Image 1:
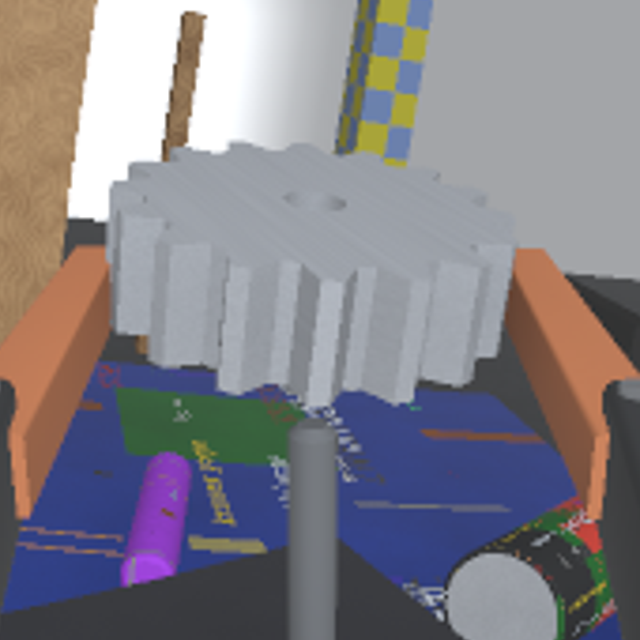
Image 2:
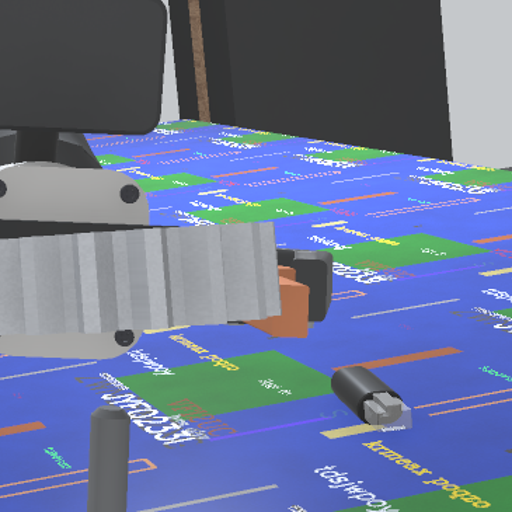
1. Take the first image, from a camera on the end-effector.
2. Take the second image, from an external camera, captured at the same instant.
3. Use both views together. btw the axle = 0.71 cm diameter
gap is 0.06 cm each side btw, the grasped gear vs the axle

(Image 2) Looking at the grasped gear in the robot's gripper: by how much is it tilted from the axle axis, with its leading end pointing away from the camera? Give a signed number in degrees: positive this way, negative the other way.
-5

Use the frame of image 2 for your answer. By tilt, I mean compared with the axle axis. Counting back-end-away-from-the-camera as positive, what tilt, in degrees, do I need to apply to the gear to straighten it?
-5 degrees

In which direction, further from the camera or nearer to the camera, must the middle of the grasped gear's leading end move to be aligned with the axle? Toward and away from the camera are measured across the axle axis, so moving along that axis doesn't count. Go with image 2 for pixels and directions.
Further

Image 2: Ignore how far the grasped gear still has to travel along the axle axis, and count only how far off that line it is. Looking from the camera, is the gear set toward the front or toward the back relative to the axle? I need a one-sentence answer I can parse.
It is set toward the front.

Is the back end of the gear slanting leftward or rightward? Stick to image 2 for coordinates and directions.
It slants leftward.

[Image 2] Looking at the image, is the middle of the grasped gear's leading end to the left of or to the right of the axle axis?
Right

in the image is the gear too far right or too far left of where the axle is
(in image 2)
too far right

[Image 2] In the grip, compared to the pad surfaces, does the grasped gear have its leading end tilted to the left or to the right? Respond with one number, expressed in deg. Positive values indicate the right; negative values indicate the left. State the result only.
6

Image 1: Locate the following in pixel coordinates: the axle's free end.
(312, 423)

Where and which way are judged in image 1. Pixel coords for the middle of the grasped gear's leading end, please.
(302, 310)

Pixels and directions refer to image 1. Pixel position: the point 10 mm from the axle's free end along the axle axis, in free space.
(312, 357)

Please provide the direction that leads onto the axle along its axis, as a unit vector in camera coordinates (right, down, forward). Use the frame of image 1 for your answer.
[0.00, 0.99, 0.15]

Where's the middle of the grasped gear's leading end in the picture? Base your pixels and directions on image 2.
(124, 322)

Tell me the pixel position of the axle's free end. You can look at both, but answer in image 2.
(110, 407)

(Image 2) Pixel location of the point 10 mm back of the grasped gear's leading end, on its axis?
(120, 266)

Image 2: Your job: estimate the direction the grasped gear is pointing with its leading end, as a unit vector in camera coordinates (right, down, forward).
[0.07, 0.99, -0.09]

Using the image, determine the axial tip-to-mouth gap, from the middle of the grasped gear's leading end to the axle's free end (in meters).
0.0158

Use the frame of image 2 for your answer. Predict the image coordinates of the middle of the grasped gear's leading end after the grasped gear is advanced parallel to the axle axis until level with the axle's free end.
(120, 411)

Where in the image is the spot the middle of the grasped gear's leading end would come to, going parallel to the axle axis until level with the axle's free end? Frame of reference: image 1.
(302, 415)
